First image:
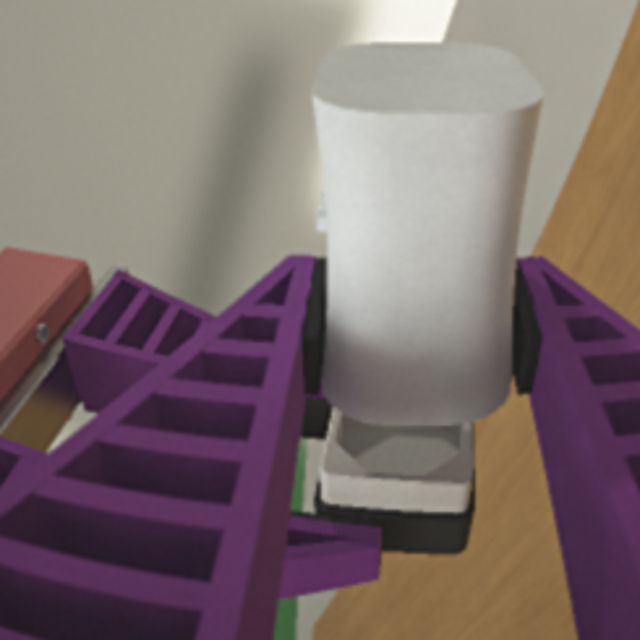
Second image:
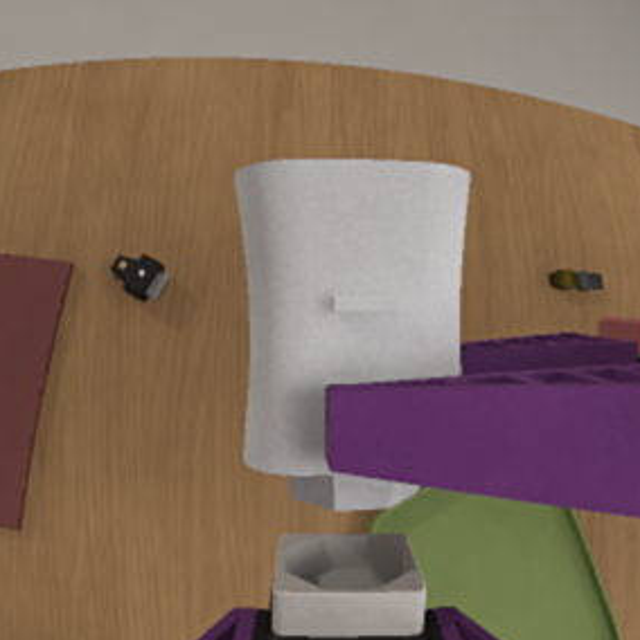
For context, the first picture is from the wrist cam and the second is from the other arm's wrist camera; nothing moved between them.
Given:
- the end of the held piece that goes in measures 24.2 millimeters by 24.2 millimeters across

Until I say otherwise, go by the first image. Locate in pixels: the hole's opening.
[400, 428]

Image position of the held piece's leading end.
[413, 379]

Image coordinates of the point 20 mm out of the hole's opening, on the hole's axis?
[405, 354]

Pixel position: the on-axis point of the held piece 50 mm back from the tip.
[422, 124]

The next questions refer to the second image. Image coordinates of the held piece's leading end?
[352, 488]

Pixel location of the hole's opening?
[346, 559]

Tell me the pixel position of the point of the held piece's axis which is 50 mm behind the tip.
[350, 223]

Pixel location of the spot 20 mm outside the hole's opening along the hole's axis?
[349, 463]

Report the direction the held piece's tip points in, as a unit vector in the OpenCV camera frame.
[0.02, 0.97, 0.24]

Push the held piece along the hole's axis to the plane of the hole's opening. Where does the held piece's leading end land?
[350, 555]

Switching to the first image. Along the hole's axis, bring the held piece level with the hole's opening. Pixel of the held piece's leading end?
[409, 432]

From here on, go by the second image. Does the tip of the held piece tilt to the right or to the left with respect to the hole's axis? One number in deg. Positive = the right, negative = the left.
1

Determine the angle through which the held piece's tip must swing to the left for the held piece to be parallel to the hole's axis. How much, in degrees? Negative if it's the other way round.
1

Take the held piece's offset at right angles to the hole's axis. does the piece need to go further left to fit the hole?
yes

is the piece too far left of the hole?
no

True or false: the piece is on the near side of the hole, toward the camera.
False

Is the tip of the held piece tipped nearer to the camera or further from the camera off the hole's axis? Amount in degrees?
further, 1°
